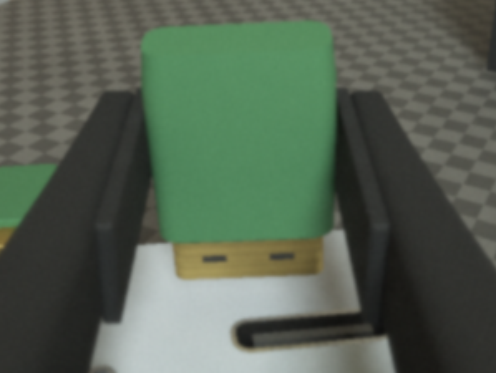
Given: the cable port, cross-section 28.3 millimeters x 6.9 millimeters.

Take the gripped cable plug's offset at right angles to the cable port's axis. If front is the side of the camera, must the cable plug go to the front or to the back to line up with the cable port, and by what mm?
To the front, 7 mm.
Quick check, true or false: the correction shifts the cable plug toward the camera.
True
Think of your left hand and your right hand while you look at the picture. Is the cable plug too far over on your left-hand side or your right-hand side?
It's too far over on the left-hand side.
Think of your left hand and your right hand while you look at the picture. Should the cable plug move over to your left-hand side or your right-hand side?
It should move over to the right-hand side.
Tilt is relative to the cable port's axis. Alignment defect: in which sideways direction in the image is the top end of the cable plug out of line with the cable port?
Left
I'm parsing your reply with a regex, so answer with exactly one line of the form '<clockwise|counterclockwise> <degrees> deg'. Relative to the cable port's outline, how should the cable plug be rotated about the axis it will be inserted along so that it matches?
counterclockwise 7 deg
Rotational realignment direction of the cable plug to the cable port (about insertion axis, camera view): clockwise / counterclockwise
counterclockwise
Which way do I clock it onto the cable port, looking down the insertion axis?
Counterclockwise
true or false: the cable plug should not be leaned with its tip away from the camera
true
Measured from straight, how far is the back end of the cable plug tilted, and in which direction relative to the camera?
5°, toward the camera
